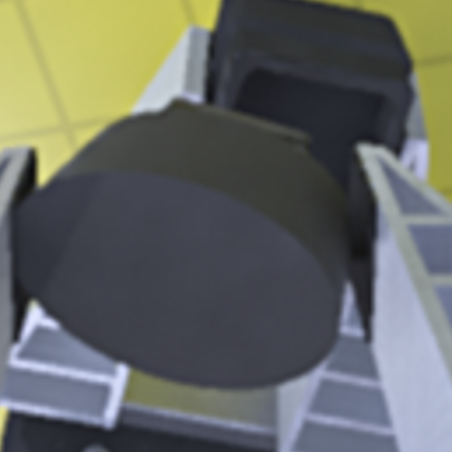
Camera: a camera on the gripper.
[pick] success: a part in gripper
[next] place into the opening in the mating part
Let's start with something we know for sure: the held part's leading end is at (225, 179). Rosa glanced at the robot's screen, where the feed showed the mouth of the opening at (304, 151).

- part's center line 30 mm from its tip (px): (172, 275)
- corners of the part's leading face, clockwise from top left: (177, 96), (308, 135), (274, 263), (146, 222)

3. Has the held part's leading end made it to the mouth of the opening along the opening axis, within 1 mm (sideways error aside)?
no
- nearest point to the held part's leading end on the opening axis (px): (309, 184)
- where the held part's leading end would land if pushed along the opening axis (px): (225, 146)

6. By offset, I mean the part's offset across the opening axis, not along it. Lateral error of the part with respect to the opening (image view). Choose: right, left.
Left

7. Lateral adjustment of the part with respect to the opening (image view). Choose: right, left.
Right

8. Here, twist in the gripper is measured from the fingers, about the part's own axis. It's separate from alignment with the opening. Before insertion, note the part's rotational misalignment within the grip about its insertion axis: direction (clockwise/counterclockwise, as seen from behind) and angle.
Clockwise, 13.4°

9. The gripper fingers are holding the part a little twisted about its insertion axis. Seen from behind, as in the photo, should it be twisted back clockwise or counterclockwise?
Counterclockwise

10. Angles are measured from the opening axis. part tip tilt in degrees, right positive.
9.9

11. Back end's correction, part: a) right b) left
a

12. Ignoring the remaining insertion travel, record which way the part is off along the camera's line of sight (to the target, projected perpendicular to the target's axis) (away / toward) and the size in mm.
Toward, 1.7 mm

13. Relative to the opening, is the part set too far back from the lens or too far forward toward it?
Too far forward toward the lens, 1.7 mm.

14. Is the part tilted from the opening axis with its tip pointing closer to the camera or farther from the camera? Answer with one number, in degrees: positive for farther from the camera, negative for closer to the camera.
12.8

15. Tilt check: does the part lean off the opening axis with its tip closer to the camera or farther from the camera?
farther
